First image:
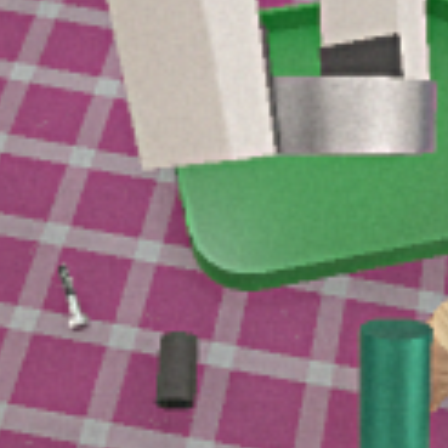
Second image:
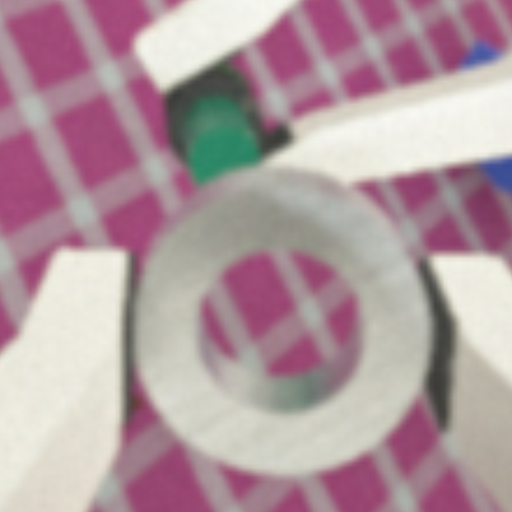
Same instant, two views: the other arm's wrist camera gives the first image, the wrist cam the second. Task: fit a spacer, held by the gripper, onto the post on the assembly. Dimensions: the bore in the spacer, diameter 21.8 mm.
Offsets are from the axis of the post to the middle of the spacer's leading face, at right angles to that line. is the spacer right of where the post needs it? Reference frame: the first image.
no
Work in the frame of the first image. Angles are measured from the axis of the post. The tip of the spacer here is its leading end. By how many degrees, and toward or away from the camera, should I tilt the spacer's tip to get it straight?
5 degrees, away from the camera.
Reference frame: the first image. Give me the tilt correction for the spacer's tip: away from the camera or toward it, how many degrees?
Away from the camera, 5°
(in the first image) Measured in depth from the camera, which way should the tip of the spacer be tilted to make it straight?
Away from the camera
